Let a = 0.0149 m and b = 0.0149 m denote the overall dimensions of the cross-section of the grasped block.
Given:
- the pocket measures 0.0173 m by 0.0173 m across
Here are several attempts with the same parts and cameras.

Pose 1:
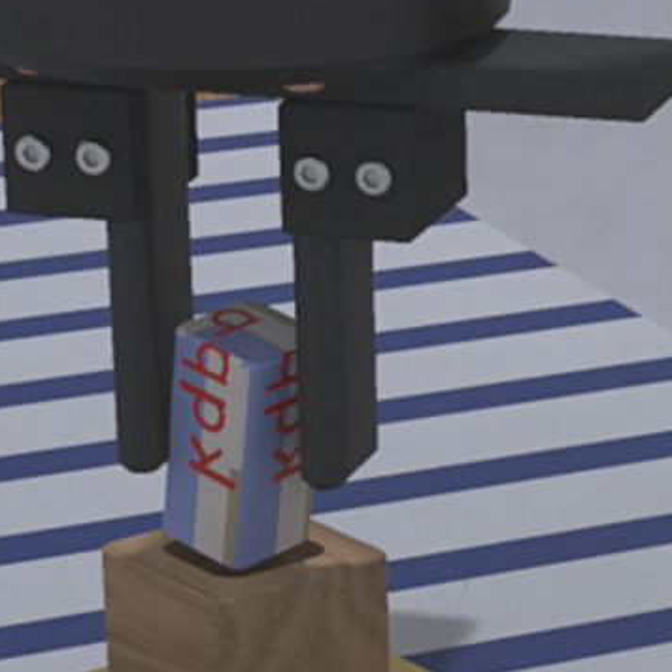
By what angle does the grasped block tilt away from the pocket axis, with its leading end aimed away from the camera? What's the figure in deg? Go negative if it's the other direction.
10

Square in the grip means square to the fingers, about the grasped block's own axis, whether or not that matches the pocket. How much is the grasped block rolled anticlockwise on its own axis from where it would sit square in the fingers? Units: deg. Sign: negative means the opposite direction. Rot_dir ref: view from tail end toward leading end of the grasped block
-24

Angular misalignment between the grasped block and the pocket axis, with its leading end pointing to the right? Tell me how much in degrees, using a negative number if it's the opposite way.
-6

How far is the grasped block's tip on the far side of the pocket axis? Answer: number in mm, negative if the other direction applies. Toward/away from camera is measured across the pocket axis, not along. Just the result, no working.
-1.8

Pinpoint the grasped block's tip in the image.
[235, 535]

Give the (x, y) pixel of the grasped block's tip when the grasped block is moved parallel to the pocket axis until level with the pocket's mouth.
[236, 554]

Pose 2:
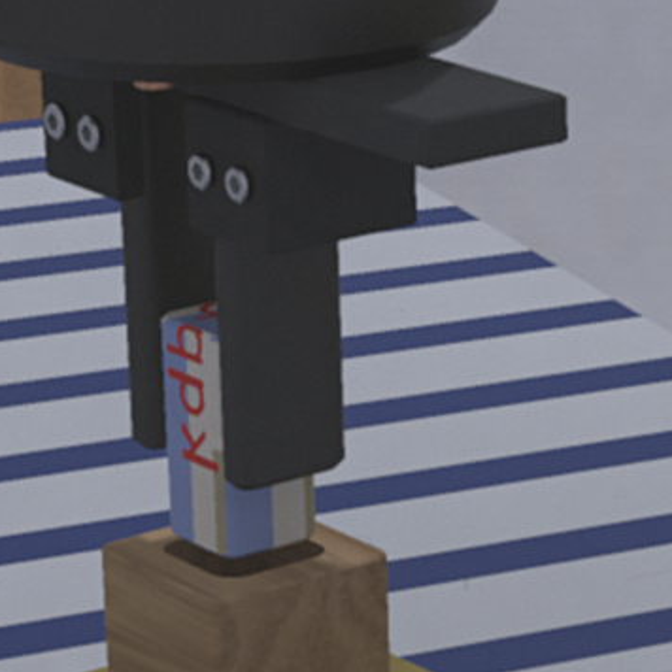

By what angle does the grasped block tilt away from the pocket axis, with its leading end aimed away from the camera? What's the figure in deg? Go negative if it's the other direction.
0

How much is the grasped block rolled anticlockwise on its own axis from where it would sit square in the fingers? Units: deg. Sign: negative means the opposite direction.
0

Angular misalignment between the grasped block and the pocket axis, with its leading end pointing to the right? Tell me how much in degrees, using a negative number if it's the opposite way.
0

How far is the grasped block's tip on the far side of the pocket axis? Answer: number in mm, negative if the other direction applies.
0.0

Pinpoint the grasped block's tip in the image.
[243, 534]

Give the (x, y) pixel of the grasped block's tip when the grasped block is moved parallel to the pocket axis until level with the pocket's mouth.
[244, 549]

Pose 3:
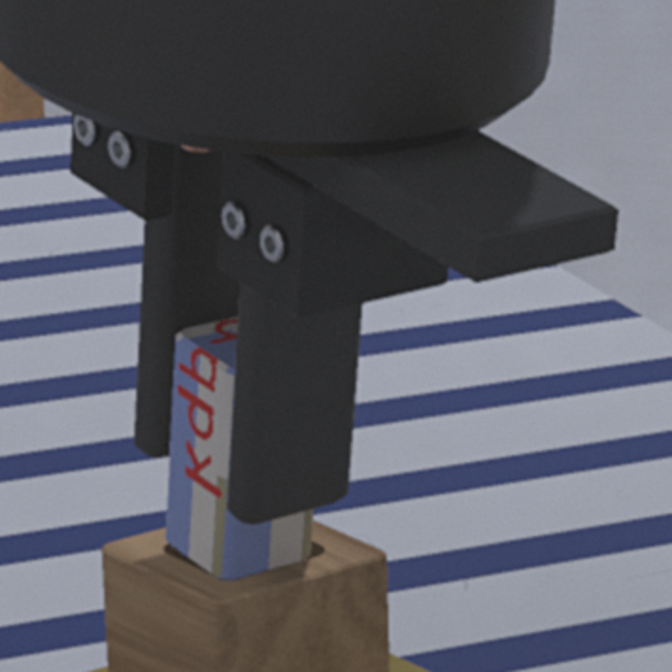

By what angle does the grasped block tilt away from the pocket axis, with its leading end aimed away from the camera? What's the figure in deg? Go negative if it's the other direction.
8

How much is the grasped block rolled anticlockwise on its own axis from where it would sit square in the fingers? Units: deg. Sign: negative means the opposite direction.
0

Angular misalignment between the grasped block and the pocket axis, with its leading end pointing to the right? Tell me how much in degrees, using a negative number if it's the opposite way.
-5

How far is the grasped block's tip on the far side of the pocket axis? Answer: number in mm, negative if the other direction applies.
-3.4

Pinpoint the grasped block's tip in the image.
[237, 549]

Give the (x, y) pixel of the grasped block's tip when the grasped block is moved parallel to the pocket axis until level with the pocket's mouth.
[238, 558]

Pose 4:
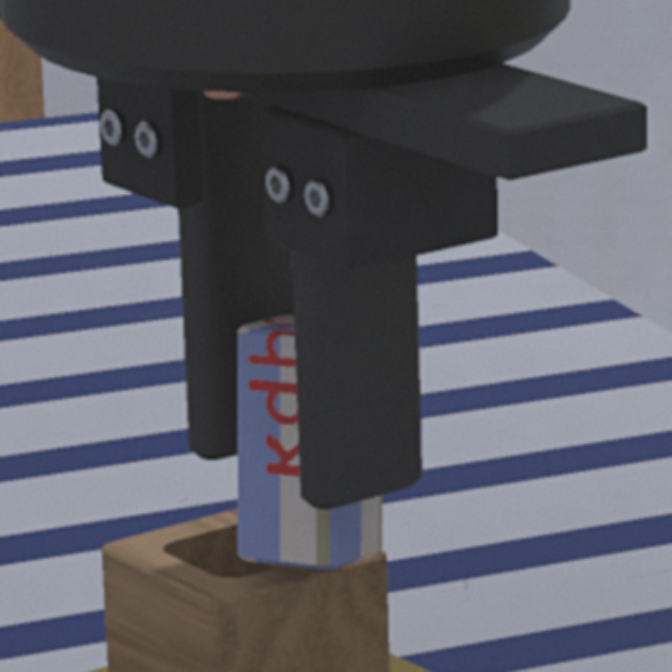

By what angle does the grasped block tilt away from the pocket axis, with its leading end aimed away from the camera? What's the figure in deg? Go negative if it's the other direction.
-9

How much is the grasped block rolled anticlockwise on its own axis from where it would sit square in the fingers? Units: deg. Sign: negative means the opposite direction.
26

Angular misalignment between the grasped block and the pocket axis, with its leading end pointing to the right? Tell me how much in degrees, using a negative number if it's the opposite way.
-2

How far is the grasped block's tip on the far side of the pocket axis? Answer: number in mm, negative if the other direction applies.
-12.5

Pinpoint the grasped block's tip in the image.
[310, 555]

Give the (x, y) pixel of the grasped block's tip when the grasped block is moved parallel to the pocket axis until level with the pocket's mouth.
[311, 580]

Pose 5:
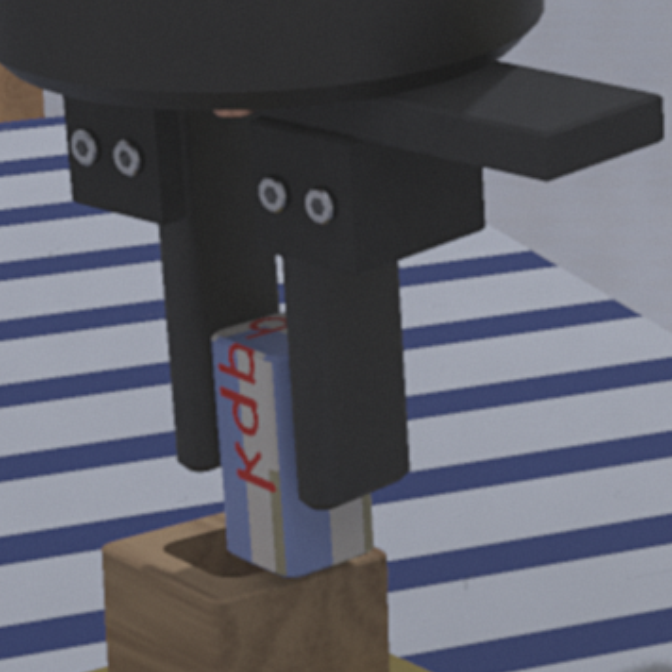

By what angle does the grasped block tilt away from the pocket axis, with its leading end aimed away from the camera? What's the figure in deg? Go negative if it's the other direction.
2

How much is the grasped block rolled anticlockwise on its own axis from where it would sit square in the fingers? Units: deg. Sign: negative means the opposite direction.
-8

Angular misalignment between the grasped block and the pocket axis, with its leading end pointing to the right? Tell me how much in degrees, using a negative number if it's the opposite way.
2

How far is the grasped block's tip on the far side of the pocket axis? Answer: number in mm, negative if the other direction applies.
-8.2

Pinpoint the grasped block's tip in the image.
[301, 551]

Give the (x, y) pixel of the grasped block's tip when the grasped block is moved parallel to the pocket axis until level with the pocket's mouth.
[301, 568]

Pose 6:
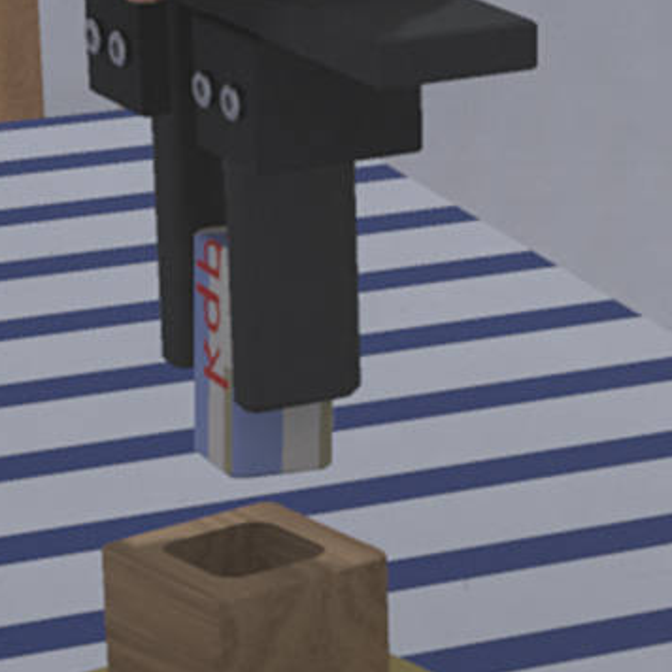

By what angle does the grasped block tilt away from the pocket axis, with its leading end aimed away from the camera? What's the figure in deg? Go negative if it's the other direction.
-1

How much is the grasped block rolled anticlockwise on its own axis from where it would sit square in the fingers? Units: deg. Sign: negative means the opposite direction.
-3

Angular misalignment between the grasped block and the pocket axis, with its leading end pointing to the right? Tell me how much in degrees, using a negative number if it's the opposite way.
-2

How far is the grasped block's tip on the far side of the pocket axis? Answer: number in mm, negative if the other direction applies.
2.1

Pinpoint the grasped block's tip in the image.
[263, 459]

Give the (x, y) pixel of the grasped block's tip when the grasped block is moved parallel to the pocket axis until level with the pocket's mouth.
[266, 542]

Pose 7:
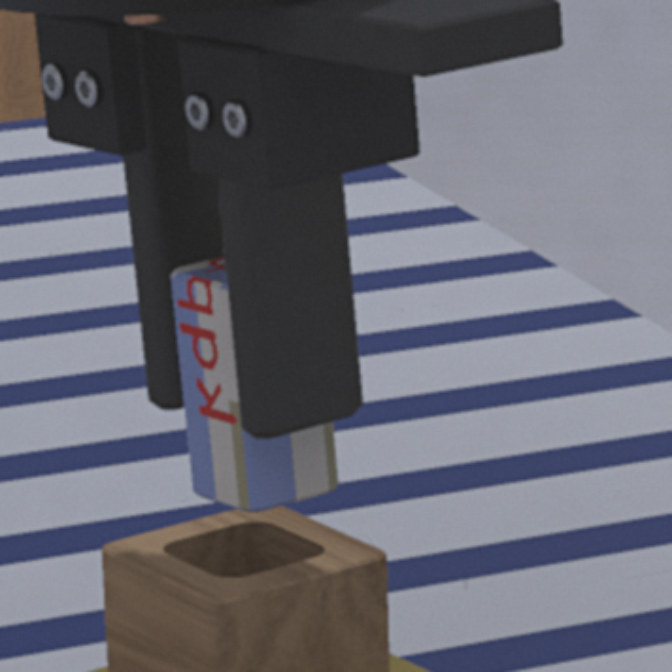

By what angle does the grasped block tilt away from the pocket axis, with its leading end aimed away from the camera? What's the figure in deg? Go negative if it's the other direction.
-3

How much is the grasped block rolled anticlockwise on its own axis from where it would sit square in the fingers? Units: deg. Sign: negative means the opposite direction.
0

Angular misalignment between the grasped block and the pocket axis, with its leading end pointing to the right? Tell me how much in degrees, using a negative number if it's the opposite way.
3

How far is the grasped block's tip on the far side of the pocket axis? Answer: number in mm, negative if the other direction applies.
-4.8

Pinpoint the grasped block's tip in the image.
[266, 491]

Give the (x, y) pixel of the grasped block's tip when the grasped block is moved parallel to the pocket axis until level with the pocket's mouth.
[268, 560]

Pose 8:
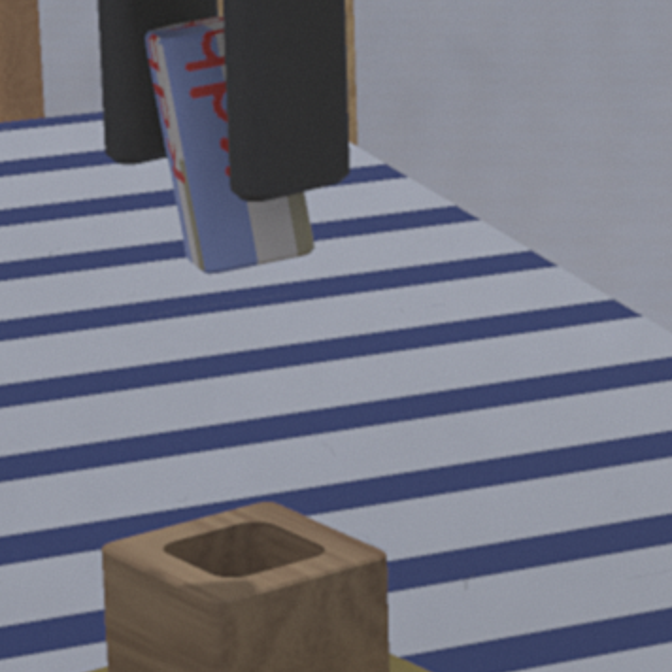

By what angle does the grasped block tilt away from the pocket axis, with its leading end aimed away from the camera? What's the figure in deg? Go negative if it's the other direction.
-6

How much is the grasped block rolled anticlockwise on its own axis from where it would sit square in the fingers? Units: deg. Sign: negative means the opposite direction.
-28

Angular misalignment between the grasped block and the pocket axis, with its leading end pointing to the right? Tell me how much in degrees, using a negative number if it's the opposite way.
8

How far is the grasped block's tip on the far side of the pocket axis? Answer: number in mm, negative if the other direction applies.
-2.2

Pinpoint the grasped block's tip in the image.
[251, 257]

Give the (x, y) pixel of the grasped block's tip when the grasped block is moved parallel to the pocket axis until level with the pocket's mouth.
[262, 554]
